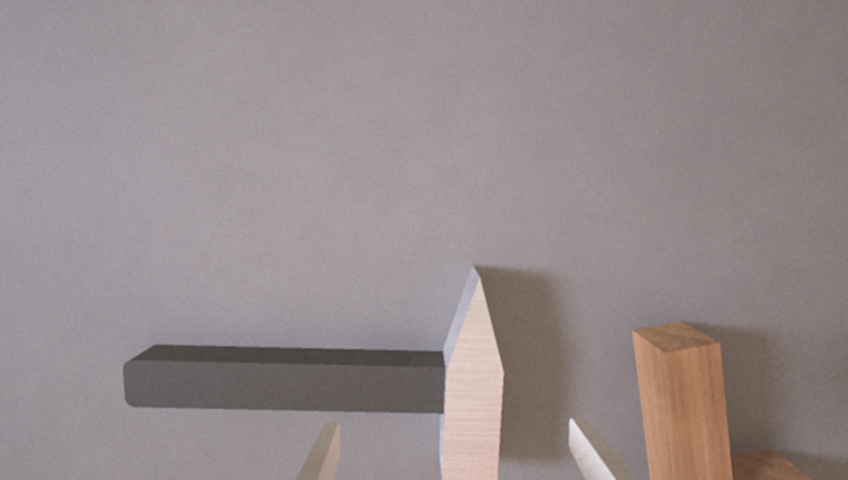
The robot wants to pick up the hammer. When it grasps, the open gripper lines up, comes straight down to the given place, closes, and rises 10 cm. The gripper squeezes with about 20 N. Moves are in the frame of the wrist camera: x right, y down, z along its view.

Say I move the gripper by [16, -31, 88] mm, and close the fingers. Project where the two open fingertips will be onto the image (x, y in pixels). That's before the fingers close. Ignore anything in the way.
[404, 296] and [542, 294]

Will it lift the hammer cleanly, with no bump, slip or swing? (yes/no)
no

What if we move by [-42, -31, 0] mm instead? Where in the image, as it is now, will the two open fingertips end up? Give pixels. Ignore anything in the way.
[204, 336] and [434, 332]

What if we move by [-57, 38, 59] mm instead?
[237, 460] and [397, 457]

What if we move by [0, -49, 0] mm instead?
[340, 277] and [569, 274]
